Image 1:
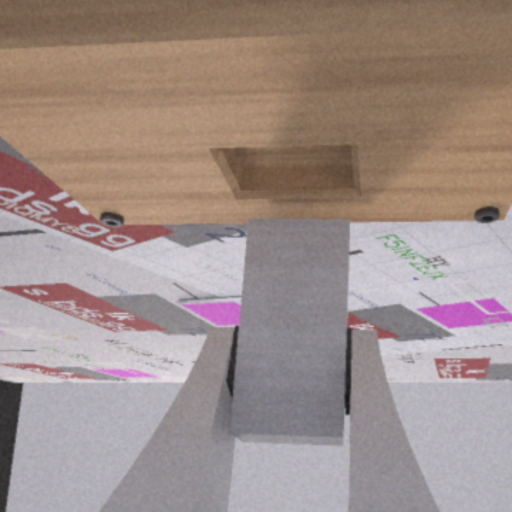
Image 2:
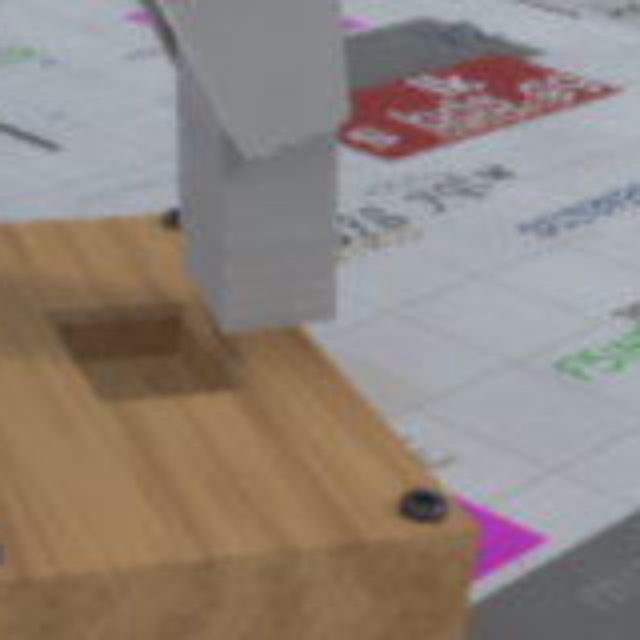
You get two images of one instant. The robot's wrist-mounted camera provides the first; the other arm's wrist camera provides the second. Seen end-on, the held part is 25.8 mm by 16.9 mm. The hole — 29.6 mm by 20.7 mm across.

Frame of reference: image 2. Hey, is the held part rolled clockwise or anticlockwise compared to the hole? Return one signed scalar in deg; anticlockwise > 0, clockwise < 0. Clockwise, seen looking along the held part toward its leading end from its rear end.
-3.4
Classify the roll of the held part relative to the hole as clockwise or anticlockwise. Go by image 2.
clockwise
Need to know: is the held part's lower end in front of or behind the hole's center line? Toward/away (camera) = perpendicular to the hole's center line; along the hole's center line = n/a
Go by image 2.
behind
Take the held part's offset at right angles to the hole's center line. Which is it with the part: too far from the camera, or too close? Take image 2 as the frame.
Too far from the camera, 6 mm.
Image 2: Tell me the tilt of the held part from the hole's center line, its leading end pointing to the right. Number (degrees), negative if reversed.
4.6
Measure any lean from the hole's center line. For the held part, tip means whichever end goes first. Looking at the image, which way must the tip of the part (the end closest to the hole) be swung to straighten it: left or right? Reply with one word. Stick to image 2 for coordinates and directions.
left
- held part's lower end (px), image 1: (301, 235)
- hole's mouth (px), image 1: (290, 174)
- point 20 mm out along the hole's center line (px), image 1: (286, 253)
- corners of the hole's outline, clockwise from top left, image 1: (218, 152), (350, 148), (354, 194), (241, 196)
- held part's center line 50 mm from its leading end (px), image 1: (290, 420)
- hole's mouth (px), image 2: (144, 349)
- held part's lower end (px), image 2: (255, 292)
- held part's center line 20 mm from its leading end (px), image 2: (255, 166)
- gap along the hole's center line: 8 mm
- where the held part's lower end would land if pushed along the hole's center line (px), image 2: (252, 340)
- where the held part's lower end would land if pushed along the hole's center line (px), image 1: (302, 207)
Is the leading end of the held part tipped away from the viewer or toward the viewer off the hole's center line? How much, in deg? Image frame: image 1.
away, 4.8°
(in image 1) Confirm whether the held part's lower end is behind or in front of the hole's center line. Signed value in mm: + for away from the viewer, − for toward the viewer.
17
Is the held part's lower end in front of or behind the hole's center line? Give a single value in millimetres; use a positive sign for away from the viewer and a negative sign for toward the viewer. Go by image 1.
17
